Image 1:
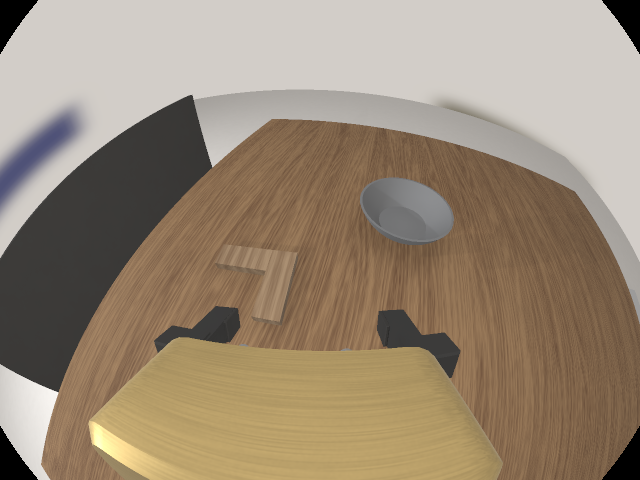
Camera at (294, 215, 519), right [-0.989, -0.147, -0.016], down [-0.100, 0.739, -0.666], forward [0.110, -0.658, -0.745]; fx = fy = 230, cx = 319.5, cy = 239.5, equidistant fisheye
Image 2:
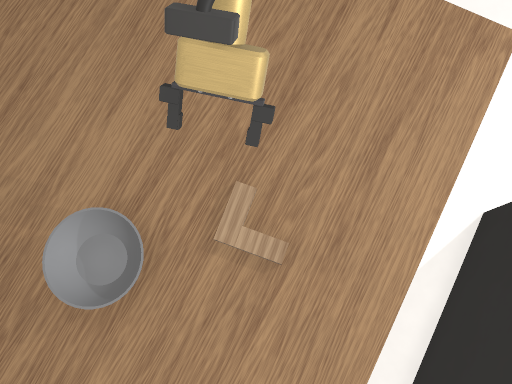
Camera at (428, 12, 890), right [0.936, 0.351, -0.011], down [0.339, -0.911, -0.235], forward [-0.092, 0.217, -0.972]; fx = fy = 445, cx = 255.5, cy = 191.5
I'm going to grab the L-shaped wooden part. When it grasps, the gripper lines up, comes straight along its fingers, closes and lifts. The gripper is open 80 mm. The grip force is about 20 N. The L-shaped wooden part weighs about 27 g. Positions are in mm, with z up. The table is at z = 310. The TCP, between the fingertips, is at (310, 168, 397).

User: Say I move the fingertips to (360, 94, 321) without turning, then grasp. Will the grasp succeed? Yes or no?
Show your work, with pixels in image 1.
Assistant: Open fingertips: (240, 273) and (314, 274)
Their height above the table: 11 mm
Way in: clear.
The fingers overlap it by 7 mm from their tips.
Width at the pads: 29 mm
Once gripped, the pads press on it about 10° from head-on.
Weight: about 27 g
Center of mass: (261, 273)
The pads can hold that.
Answer: Yes
